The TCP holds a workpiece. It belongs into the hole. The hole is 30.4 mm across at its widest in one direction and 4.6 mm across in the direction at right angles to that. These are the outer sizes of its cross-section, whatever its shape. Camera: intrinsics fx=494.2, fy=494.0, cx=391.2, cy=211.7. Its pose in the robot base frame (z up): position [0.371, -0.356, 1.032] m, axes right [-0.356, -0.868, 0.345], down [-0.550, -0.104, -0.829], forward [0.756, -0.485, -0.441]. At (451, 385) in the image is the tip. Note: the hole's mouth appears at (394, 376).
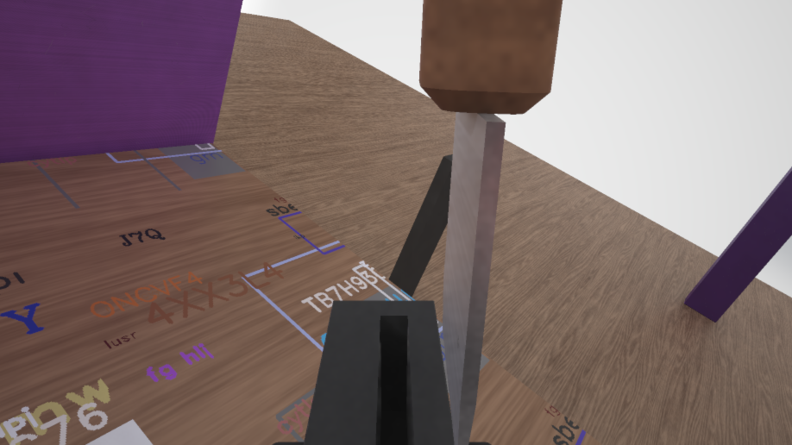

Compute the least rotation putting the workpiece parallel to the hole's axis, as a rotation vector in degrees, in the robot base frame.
[-3, -2, 2]
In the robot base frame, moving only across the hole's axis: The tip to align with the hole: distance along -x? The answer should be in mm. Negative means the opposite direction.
-8.7
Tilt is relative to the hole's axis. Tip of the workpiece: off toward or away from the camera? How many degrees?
Toward, 4°
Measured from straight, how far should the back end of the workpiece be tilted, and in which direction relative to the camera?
4°, toward the camera
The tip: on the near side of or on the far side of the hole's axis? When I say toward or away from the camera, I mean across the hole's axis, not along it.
Near side
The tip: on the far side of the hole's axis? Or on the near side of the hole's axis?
Near side
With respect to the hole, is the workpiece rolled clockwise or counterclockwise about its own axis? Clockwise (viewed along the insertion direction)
Clockwise
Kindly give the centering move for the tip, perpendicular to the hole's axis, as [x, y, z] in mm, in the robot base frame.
[8.7, 3.2, -3.1]
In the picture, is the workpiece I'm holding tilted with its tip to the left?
Yes
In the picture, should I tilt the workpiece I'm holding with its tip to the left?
No
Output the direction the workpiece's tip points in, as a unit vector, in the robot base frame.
[-0.28, -0.21, -0.94]
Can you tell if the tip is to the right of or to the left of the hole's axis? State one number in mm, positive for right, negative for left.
7.4
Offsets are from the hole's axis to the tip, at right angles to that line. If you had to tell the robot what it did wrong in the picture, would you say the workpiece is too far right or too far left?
I'd say it's too far right.
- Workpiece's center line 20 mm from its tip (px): (464, 232)
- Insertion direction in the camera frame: [0.00, 0.93, 0.36]
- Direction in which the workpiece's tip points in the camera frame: [-0.04, 0.95, 0.30]
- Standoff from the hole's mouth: 4.4 mm
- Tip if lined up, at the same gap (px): (394, 350)
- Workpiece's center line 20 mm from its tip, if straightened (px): (459, 237)
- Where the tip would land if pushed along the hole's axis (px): (449, 413)
